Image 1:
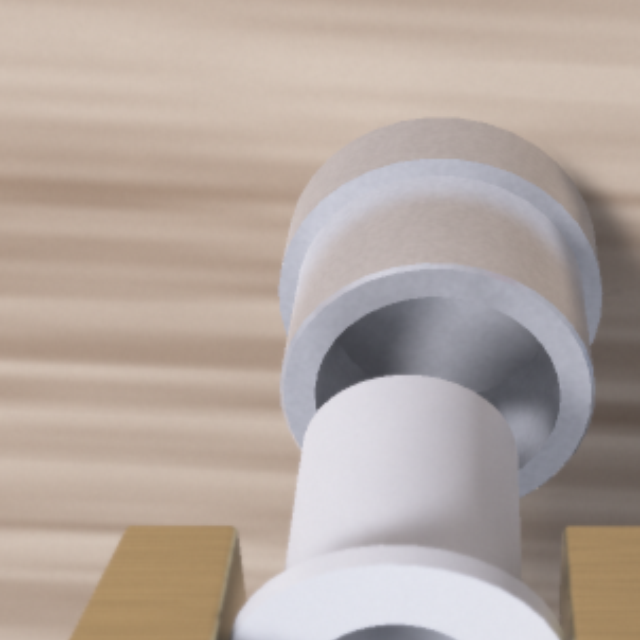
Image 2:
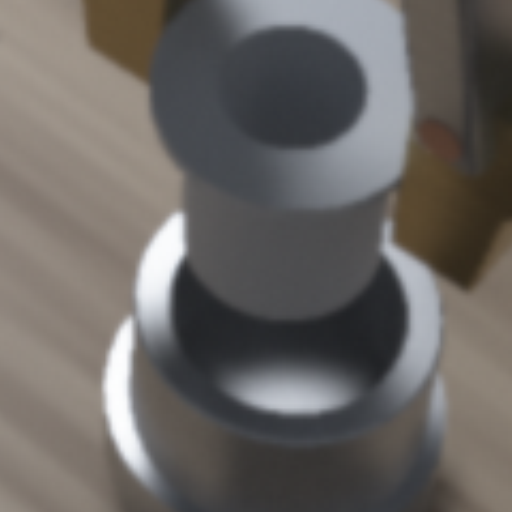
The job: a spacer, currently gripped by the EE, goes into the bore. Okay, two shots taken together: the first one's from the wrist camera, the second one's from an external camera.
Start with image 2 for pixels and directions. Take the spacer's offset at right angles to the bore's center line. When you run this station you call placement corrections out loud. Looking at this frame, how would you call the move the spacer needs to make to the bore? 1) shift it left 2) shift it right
2
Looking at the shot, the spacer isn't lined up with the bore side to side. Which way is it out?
Left
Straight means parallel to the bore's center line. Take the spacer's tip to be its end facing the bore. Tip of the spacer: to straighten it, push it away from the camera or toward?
Toward
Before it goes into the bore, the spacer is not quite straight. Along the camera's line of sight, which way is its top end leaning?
Toward the camera
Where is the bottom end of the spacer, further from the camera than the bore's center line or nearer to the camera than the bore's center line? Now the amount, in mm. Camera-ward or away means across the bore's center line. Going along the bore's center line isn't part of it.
Further, 1.9 mm
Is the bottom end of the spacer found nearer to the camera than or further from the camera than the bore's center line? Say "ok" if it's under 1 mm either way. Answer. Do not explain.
Further
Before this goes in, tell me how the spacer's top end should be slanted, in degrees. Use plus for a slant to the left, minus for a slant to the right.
-2°
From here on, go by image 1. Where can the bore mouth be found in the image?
x=437, y=400
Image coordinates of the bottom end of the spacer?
x=410, y=458
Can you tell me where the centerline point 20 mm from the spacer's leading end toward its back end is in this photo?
x=401, y=623
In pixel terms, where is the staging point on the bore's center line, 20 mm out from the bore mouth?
x=433, y=536
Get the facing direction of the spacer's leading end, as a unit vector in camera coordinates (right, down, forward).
[0.00, -0.62, 0.78]
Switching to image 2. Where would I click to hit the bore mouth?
x=288, y=306
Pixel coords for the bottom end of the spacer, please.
x=281, y=232
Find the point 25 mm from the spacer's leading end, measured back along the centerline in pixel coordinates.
x=291, y=93
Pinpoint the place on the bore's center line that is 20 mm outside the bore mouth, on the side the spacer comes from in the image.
x=303, y=195
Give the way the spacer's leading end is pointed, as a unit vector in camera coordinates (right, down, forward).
[0.09, 0.66, 0.75]
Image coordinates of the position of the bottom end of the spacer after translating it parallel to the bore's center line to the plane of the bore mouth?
x=274, y=287
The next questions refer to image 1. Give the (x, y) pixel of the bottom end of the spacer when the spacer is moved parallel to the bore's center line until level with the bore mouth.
x=413, y=392
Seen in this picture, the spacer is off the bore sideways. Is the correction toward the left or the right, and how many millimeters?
Toward the right, 2.4 mm
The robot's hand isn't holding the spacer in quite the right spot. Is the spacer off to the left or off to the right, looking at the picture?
It's off to the left.
